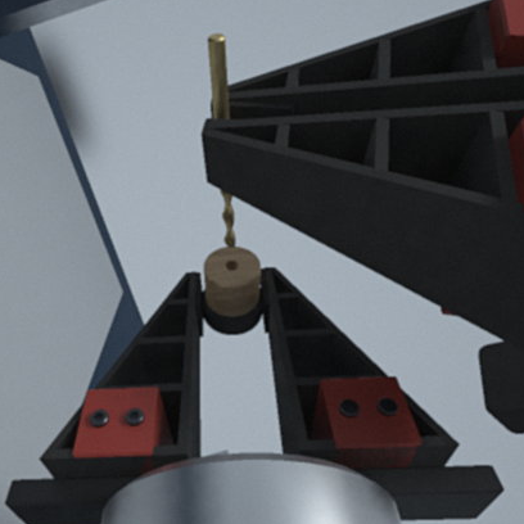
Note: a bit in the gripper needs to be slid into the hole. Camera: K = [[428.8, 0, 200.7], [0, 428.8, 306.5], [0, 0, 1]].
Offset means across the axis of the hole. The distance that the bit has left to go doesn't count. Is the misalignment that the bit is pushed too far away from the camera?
No
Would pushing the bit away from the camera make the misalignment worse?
No
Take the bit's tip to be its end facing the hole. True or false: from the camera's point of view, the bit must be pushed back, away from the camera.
True
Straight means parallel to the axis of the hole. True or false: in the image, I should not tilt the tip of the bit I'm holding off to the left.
False
